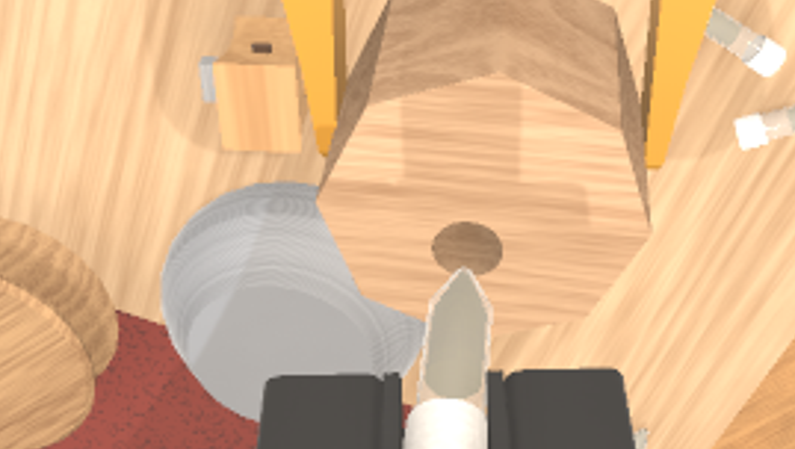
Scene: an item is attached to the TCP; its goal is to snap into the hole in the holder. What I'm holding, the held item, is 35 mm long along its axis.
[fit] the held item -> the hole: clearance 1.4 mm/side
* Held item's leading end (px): (464, 273)
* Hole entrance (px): (467, 249)
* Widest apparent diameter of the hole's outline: 71 px
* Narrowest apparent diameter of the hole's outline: 55 px
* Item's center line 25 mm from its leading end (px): (449, 413)
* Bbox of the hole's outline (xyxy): [432, 221, 502, 276]
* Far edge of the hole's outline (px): (464, 276)
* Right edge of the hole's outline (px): (502, 253)

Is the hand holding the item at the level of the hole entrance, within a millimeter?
No
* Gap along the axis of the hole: 23.4 mm
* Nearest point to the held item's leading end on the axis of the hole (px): (456, 356)
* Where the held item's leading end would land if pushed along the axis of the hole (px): (474, 169)

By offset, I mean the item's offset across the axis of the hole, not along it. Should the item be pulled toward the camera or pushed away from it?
pushed

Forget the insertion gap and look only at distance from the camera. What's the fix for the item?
Move it away from the camera.

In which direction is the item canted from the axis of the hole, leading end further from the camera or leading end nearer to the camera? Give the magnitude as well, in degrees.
0.0 degrees
